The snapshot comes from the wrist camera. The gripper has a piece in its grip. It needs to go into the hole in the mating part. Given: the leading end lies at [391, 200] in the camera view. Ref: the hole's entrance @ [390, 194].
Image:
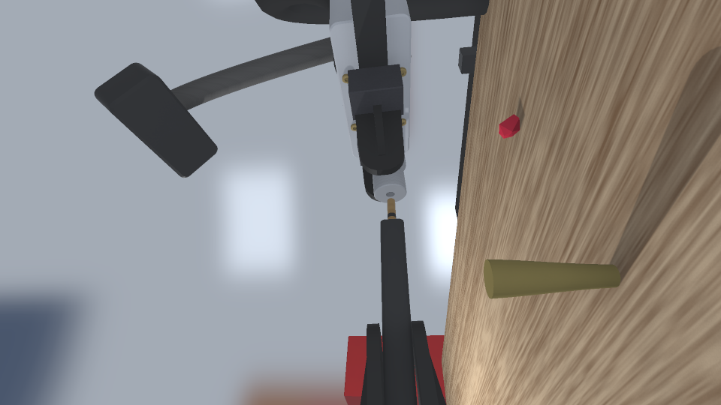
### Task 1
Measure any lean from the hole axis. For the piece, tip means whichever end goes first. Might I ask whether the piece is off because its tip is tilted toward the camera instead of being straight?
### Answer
No
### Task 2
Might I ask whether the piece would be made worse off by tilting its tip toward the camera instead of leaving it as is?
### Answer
No
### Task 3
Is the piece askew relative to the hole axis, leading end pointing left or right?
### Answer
Right
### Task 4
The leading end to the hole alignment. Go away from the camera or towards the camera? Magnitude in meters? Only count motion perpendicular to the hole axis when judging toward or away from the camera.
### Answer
Away, 0.0001 m
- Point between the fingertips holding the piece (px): [395, 326]
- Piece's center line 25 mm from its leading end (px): [393, 246]
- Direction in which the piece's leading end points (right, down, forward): [0.03, -0.72, 0.69]
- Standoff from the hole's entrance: 0.0035 m
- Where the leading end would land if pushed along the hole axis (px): [390, 194]
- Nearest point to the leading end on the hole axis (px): [391, 200]
